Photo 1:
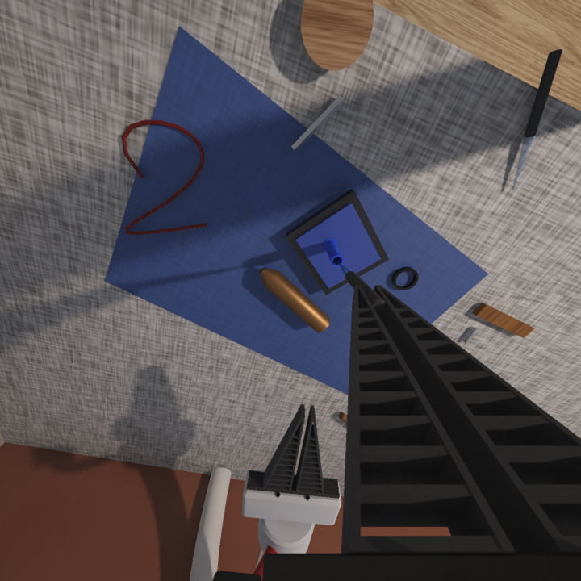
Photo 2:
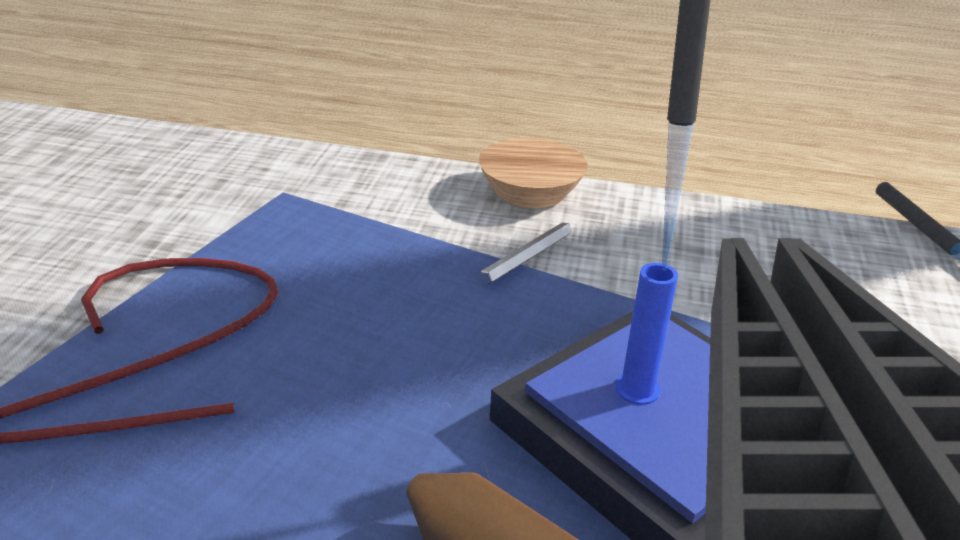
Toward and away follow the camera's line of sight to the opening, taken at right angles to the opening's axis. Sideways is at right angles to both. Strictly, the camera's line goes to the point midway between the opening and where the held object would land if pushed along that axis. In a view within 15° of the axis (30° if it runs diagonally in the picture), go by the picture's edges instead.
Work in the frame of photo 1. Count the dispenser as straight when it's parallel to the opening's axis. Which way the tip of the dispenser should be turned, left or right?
It should be turned to the right.
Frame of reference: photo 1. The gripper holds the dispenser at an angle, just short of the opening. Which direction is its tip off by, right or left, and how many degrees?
Left, 5 degrees
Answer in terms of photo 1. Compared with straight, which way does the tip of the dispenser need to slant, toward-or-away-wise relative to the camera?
Toward the camera
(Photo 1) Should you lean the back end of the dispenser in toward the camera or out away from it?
away
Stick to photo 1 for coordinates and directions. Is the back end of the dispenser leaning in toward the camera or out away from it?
toward
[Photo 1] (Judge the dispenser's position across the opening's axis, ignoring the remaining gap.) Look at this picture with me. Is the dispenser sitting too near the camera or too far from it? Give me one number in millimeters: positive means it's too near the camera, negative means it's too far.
-2 mm
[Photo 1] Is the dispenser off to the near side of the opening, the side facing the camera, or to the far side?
far
